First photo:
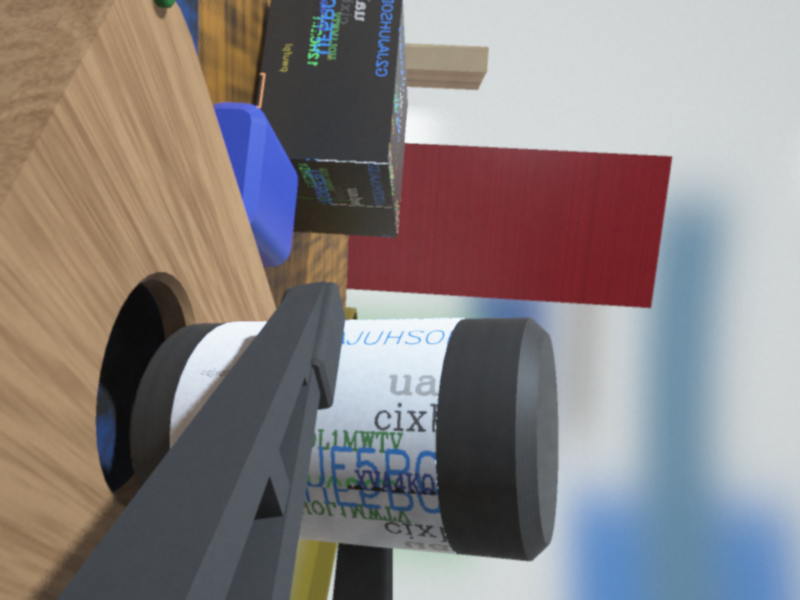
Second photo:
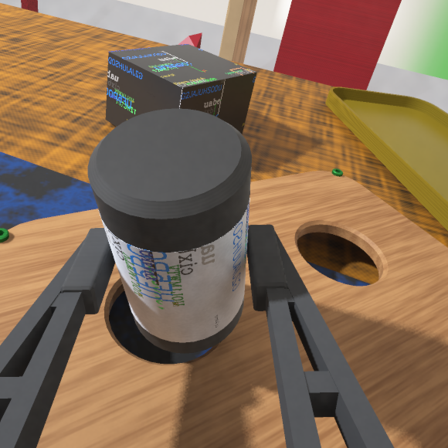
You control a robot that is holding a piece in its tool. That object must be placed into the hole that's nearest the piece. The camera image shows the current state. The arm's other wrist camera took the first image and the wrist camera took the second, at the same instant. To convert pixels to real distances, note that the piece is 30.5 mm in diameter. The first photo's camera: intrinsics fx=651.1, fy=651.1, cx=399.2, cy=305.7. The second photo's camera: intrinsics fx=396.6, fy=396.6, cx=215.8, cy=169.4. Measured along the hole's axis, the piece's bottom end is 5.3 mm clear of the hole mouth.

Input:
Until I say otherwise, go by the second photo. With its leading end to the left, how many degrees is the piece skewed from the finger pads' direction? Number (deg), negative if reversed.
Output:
0

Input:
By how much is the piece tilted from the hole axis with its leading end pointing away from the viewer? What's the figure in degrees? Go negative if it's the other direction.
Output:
13

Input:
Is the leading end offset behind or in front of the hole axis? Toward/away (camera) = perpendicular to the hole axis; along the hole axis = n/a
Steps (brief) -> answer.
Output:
The second photo: leading end at [188, 300], hole at [168, 307]
The first photo: leading end at [190, 421], hole at [156, 387]
Let g be the gap along the axis, d the offset away from the second photo's camera, and s the offset to the right in the second photo
s ≈ 5.2 mm
In the second photo it looks 2.5 mm out along the axis: 0.64 g + 0.77 d - 0.03 s = 2.5
In the first photo it looks 5.6 mm out along the axis: 0.92 g + 0.33 d + 0.2 s = 5.6
Solving: g = 5.3 mm, d = -1.0 mm
Answer: in front

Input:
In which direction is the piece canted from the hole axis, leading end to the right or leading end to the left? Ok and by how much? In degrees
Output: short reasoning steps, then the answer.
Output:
Leading end at [188, 300]
50 mm back along its center line: [171, 166]
If it were straight, that would be at [222, 141]
The difference has a component of 44.3 px to the left
At about 4.95 px/mm, that's 44.3 / 4.95 = 8.9 mm
Its rear end leans asin(8.9 / 50) = 10° that way, so its leading end points to the right
Answer: right, 10°
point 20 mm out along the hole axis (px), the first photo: [285, 396]
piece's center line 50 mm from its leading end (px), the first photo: [515, 434]
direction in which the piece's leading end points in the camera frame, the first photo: [-0.95, 0.02, 0.32]
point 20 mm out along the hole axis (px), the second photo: [177, 255]
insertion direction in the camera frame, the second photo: [-0.18, 0.84, 0.50]
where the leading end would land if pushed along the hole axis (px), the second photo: [186, 313]
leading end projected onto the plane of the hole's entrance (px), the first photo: [157, 419]
